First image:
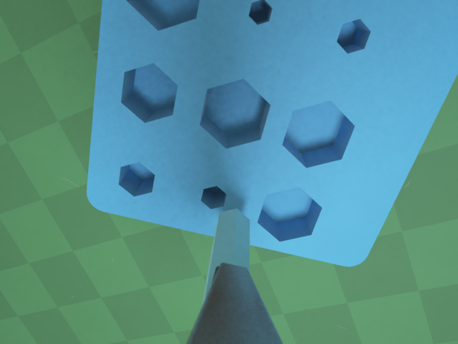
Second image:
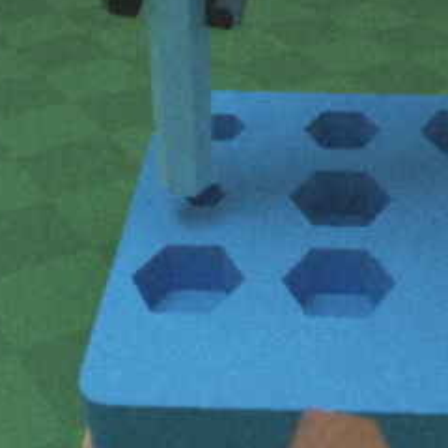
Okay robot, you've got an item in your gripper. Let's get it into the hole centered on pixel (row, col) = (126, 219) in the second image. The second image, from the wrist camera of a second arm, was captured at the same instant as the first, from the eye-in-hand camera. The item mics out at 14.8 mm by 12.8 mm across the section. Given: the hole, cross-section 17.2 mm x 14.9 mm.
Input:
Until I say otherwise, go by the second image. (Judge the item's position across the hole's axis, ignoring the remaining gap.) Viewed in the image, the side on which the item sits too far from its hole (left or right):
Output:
Left
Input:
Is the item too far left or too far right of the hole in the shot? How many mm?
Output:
Left, 10.9 mm
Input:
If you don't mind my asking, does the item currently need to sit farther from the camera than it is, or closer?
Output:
farther
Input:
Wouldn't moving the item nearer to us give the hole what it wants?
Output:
No
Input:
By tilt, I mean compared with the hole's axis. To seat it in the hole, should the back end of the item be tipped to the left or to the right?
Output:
left
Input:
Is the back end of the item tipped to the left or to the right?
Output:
right
